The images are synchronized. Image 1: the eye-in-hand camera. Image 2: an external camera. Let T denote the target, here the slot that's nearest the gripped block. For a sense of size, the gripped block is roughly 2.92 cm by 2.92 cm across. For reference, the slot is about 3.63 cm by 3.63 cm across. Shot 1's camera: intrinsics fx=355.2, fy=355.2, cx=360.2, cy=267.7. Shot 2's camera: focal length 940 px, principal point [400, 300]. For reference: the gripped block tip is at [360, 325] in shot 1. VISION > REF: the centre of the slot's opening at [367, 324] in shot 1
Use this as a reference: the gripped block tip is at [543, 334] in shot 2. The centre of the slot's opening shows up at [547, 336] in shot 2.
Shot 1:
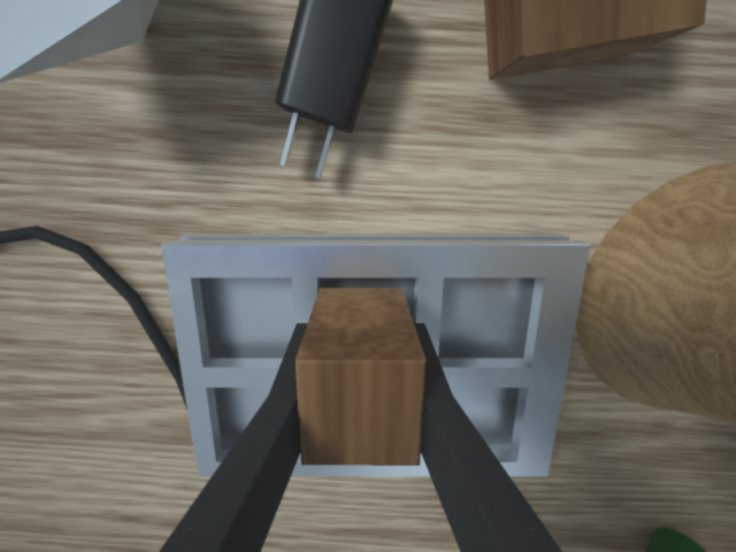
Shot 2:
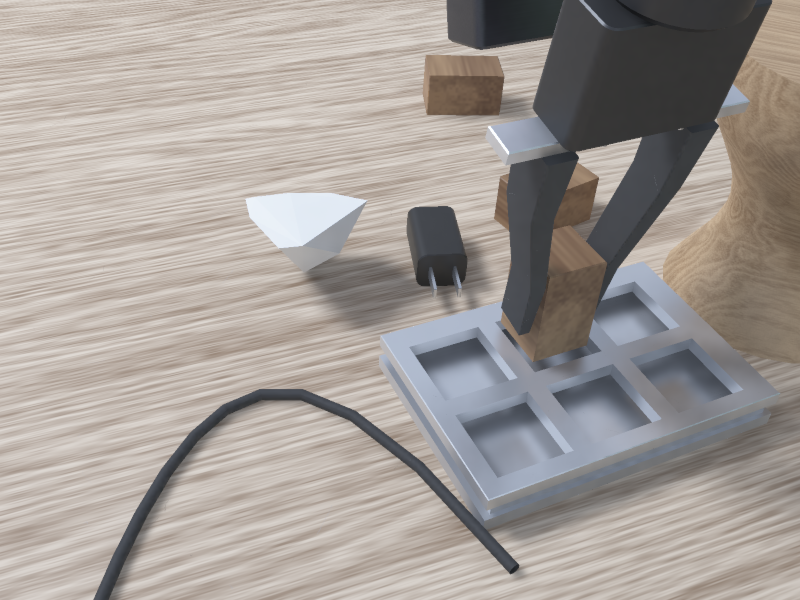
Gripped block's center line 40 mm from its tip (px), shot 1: [360, 391]
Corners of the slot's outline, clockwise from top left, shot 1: [317, 277], [418, 277], [414, 367], [320, 367]
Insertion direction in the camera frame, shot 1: [0.00, -0.28, 0.96]
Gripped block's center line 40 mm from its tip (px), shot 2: [556, 267]
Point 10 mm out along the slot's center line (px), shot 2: [550, 320]
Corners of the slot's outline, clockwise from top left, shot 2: [494, 322], [559, 303], [601, 351], [534, 372]
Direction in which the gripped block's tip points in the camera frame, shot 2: [-0.05, 0.76, 0.65]
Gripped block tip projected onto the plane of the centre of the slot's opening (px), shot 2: [542, 337]
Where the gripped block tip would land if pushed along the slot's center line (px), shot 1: [360, 323]
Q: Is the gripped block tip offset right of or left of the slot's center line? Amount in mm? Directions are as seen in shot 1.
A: Left, 2.5 mm
